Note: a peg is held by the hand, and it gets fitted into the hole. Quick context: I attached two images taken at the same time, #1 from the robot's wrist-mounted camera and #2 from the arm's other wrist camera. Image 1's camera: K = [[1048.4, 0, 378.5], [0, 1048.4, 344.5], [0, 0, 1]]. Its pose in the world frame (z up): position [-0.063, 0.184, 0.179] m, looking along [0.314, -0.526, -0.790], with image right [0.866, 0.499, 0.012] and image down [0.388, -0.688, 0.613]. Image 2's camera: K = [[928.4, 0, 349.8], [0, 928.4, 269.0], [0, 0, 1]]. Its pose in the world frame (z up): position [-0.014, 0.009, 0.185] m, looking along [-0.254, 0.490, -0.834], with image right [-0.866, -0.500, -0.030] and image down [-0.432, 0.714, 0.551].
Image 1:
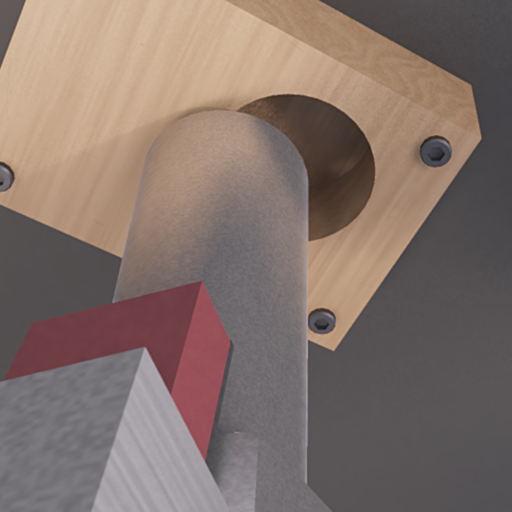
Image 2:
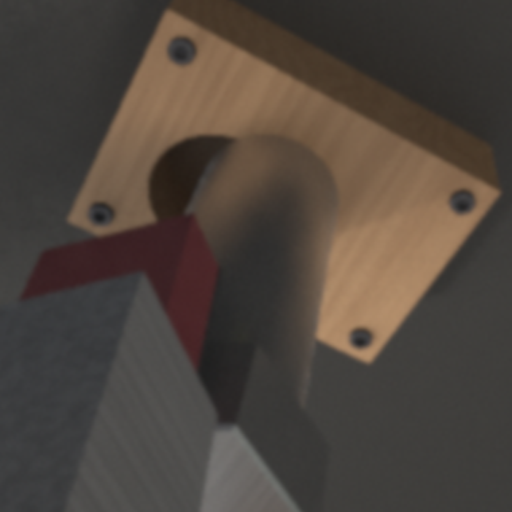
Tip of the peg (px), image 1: (226, 183)
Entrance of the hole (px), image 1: (292, 171)
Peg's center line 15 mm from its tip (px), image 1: (220, 236)
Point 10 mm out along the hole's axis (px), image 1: (289, 201)
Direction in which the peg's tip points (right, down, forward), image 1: [-0.05, -0.66, 0.75]
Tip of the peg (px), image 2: (270, 199)
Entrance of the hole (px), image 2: (217, 197)
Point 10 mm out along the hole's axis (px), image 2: (209, 222)
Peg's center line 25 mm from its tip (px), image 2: (250, 260)
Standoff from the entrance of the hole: 2.2 mm
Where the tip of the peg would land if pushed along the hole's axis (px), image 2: (271, 193)
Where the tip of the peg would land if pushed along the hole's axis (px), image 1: (227, 177)

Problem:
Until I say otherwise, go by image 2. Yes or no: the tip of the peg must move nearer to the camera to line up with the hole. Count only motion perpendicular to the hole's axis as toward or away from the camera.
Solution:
No

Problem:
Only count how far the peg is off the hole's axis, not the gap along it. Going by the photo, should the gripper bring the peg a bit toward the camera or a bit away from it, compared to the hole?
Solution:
A bit away from the camera, 4.1 mm.

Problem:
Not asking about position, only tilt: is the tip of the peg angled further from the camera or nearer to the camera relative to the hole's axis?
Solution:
Further

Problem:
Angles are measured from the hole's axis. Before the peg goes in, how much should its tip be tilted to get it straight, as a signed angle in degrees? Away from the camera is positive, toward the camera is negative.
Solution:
-3°

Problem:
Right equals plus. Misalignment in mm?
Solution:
10.3 mm
